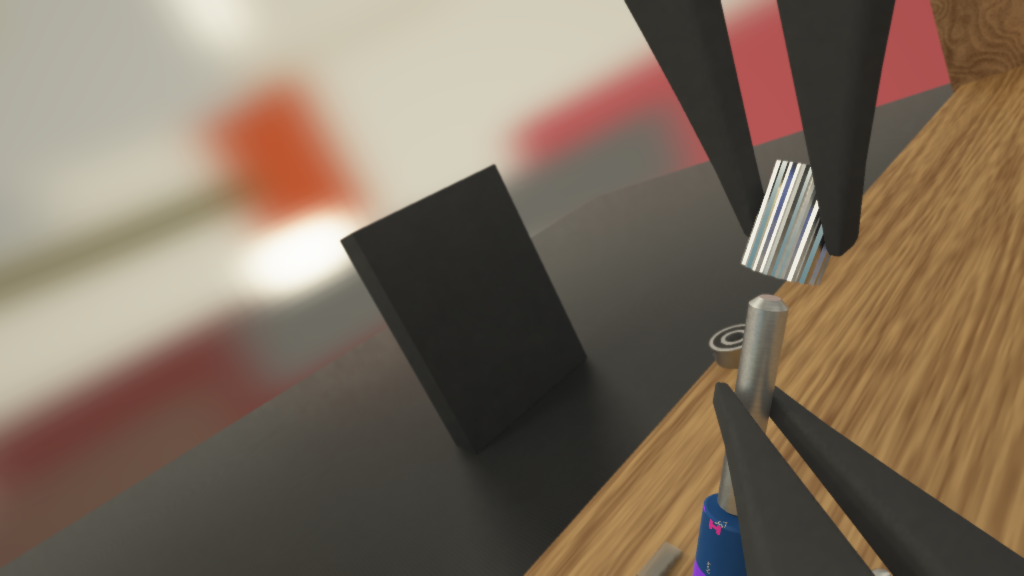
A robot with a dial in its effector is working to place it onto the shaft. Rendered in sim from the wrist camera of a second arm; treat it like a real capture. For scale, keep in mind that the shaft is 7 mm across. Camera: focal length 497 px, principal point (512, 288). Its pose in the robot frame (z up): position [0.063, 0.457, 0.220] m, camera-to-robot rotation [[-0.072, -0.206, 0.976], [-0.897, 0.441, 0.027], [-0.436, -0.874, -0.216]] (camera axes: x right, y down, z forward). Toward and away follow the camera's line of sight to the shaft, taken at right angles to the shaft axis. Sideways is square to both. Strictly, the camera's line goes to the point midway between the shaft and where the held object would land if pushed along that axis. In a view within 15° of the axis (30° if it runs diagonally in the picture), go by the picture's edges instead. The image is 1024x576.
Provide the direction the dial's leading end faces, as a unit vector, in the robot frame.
[0.12, 0.59, -0.80]
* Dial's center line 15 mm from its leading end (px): (808, 194)
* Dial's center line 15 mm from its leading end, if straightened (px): (793, 192)
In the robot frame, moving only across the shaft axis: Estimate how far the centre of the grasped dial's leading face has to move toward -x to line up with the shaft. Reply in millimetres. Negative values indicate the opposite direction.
0.7
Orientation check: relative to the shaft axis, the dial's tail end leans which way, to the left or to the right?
Right
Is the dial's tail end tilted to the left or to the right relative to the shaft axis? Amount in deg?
Right, 9.1°
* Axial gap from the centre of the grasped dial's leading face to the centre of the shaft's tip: 4.8 mm
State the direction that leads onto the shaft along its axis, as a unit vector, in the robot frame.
[0.10, 0.44, -0.89]
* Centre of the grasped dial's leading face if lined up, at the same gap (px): (774, 273)
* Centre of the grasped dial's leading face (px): (779, 272)
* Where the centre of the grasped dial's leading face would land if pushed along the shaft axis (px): (775, 296)
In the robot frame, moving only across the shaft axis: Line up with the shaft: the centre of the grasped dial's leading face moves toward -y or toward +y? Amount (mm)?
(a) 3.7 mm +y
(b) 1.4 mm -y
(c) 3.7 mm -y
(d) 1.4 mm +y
d
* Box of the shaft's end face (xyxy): [759, 294, 781, 300]
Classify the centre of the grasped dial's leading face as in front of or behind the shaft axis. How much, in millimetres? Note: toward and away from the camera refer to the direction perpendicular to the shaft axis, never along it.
Behind, 1.4 mm
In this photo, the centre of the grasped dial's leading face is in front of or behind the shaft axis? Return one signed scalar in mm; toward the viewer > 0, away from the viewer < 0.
-1.4
